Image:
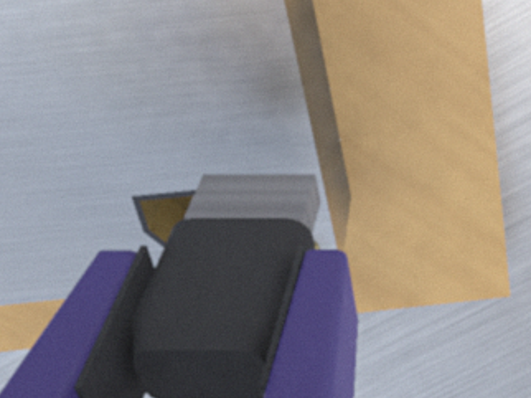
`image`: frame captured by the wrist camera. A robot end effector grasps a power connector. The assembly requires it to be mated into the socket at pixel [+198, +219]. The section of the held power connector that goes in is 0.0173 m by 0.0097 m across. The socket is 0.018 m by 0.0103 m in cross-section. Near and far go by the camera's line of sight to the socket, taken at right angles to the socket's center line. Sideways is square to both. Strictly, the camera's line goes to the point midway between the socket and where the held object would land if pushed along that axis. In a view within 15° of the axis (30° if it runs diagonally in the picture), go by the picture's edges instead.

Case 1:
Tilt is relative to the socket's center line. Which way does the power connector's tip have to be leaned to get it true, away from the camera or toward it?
Away
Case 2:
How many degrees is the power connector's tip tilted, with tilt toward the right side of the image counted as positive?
2°
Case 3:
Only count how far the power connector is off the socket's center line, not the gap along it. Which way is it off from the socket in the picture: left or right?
Right
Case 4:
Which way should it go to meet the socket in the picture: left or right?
Left
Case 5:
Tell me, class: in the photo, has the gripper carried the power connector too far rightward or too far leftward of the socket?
It has carried it too far rightward.
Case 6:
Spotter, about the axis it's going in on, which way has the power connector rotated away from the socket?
Clockwise
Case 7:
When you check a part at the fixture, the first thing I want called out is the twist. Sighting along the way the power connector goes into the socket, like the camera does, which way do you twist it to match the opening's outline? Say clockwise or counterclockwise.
counterclockwise
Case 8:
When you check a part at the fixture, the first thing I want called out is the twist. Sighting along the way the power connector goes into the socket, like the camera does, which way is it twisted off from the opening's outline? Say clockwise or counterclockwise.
clockwise
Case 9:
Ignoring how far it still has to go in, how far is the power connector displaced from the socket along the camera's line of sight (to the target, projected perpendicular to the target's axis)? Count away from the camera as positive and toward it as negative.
-20 mm
